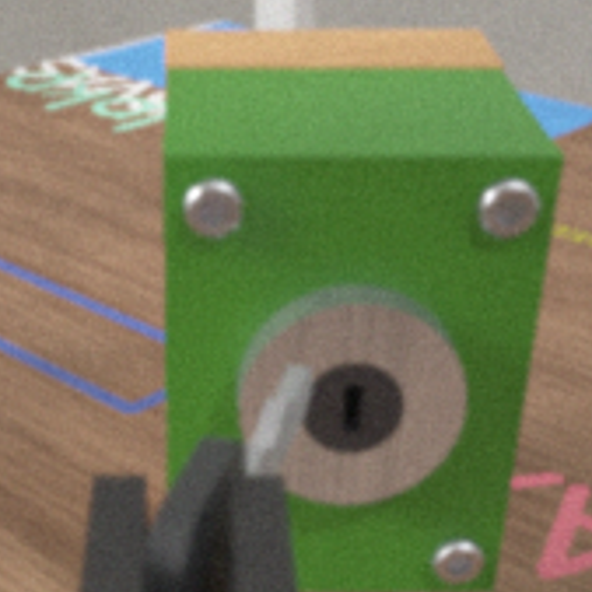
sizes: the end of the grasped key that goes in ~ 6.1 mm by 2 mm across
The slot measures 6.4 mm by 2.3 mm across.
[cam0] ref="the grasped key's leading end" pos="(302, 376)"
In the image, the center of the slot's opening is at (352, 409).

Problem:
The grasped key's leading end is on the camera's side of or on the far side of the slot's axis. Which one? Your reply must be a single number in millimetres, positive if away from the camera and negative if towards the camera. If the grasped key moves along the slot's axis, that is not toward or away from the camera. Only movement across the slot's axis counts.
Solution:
-11.9
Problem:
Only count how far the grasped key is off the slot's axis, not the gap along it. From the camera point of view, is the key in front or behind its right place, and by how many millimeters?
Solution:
In front, 11.9 mm
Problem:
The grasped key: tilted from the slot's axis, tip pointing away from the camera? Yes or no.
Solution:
Yes
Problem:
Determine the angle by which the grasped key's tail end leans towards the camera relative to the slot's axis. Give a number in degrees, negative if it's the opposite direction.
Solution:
6
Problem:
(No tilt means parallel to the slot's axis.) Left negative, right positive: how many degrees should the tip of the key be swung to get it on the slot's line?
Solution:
-15°
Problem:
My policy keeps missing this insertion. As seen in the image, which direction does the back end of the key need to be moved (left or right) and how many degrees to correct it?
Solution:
Right, 15 degrees
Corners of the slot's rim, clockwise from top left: (344, 384), (364, 384), (360, 433), (340, 433)
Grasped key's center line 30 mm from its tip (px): (230, 519)
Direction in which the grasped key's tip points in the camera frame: [0.28, -0.50, 0.82]
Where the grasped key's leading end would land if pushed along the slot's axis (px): (294, 325)
